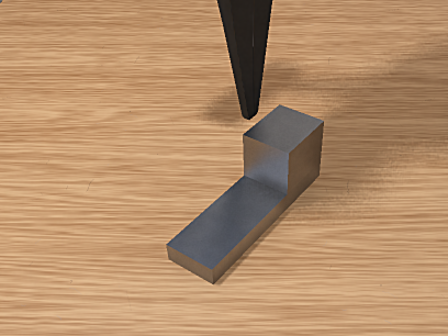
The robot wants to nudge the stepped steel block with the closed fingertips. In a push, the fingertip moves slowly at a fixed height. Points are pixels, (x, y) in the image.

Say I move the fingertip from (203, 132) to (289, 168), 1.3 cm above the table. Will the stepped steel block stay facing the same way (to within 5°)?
No

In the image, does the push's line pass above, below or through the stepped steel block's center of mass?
Above it

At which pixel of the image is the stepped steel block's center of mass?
(265, 179)

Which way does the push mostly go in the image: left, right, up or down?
right
